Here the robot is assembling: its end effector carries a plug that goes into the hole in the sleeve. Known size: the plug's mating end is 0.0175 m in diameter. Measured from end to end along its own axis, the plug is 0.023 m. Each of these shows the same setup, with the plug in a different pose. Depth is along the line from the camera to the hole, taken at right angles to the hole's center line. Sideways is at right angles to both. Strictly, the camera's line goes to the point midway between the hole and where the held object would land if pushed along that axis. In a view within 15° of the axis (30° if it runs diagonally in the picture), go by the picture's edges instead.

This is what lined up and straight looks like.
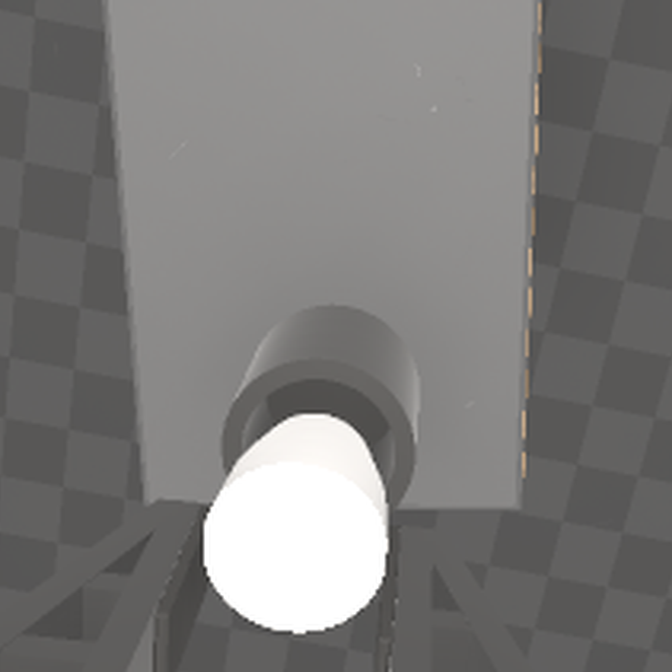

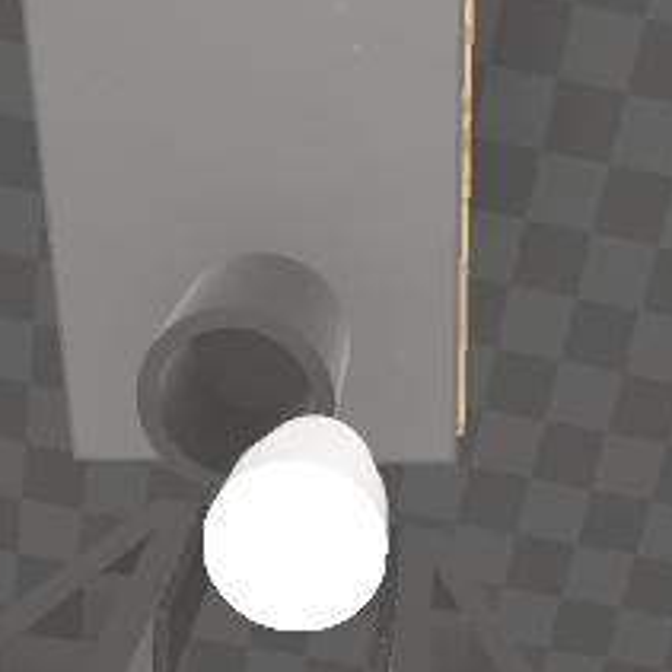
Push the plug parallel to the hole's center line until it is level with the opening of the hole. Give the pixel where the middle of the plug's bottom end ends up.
(318, 459)

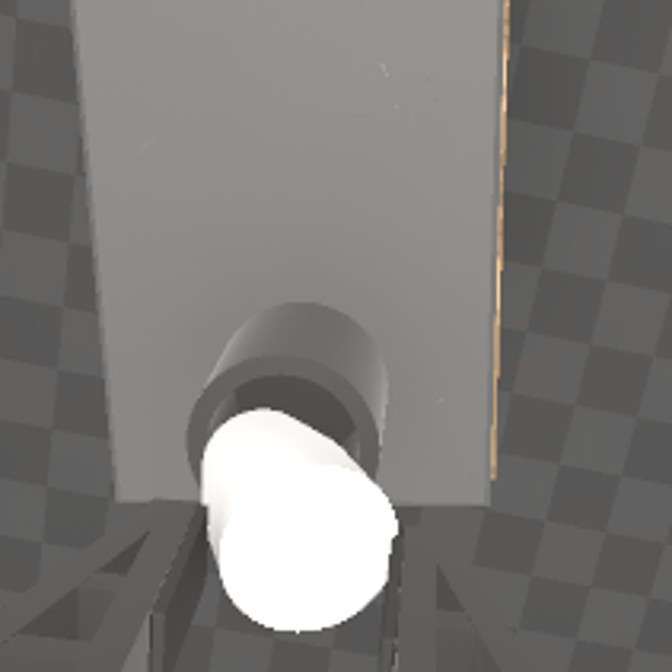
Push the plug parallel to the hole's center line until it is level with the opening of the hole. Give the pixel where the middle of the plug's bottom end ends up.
(266, 443)

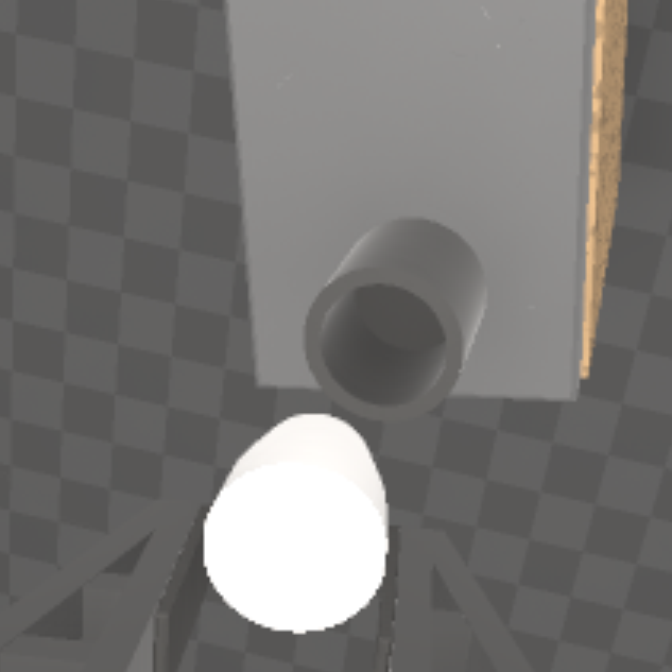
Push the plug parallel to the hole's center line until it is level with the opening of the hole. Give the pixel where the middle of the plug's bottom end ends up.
(381, 347)

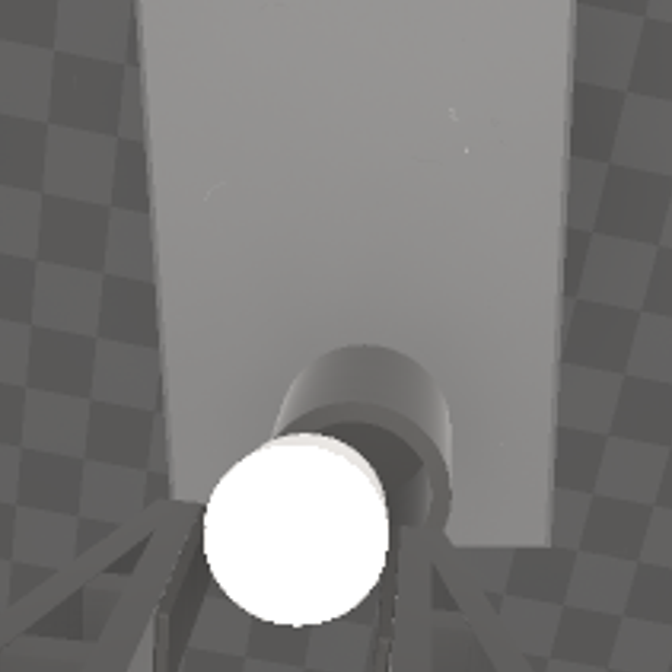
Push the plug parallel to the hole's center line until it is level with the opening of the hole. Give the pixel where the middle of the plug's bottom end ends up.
(317, 485)

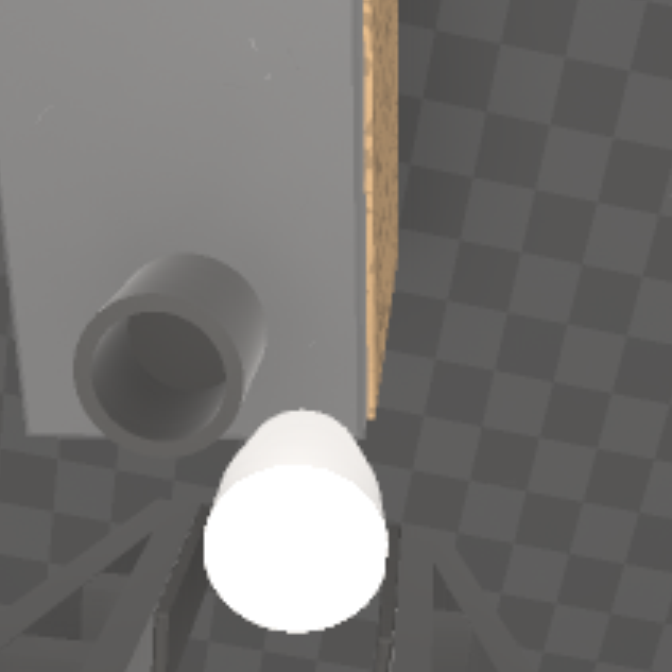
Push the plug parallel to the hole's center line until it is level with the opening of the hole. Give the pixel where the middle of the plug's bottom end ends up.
(323, 387)

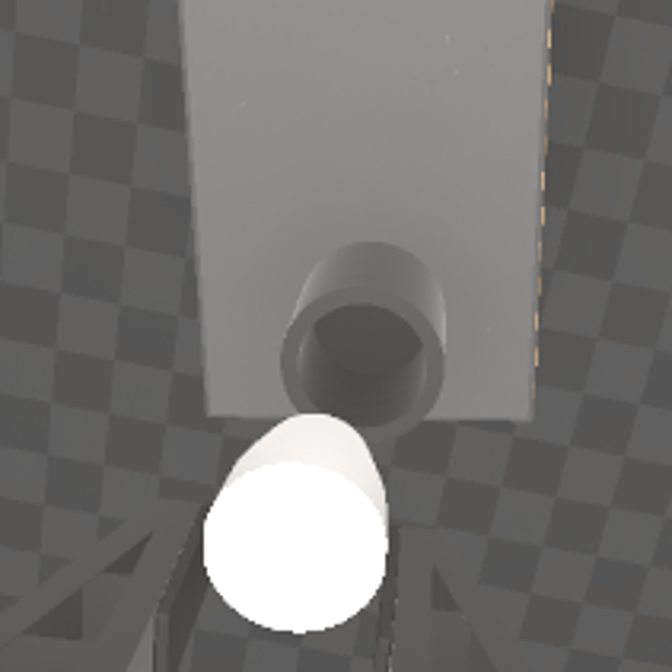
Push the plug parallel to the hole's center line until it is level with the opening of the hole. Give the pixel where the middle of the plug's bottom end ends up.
(339, 363)

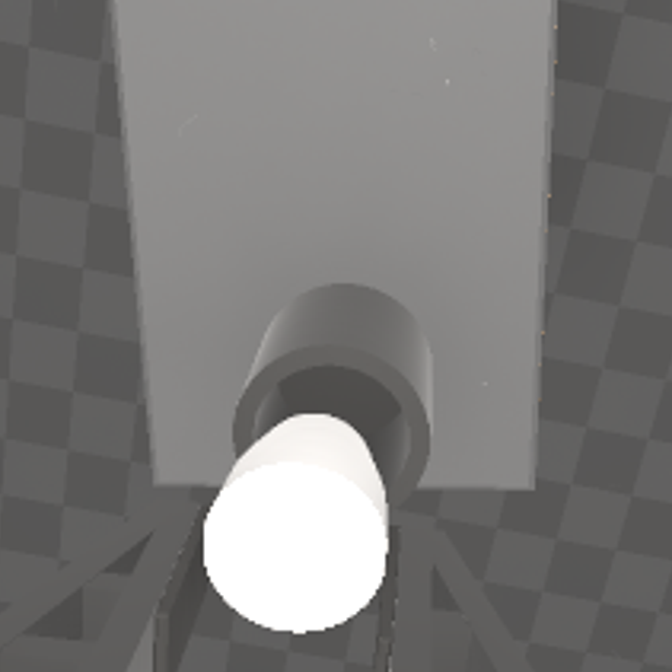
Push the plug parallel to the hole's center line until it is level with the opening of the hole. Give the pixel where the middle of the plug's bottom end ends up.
(317, 456)
